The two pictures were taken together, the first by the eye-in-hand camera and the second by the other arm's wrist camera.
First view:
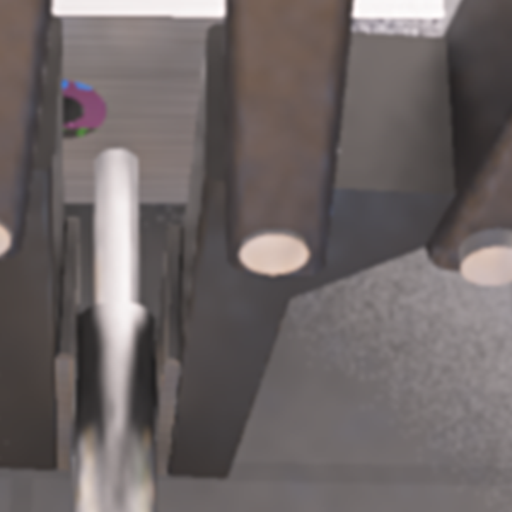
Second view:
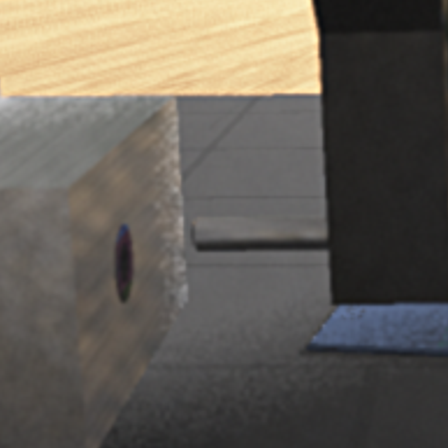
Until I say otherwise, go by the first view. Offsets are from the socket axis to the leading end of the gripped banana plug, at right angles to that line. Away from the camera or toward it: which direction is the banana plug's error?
Toward the camera.

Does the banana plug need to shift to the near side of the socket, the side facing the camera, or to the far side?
far

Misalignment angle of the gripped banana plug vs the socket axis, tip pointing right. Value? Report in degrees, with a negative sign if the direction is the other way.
0

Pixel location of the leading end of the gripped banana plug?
[116, 157]

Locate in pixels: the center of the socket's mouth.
[60, 110]

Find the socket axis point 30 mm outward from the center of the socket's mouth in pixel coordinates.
[55, 383]

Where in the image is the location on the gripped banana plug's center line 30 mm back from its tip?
[115, 442]

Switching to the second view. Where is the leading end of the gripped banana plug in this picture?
[192, 234]

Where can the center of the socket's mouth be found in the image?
[124, 263]

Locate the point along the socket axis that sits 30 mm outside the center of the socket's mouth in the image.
[393, 259]

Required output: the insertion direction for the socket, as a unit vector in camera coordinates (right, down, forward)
[-1.00, 0.01, -0.01]

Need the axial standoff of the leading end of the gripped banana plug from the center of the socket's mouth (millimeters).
6.8 mm

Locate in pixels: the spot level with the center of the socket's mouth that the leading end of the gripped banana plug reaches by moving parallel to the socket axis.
[133, 235]

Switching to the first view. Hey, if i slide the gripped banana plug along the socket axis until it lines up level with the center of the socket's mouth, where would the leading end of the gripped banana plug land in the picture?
[116, 98]

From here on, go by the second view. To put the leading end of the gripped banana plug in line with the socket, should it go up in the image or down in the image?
down

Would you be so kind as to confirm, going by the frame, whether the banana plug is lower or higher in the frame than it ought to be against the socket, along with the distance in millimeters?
Higher, 3.1 mm

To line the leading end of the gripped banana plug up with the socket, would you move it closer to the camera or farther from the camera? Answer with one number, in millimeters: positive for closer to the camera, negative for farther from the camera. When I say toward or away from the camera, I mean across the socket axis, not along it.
4.8

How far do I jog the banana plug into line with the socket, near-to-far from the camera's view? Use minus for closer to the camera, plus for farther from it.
-4.8 mm
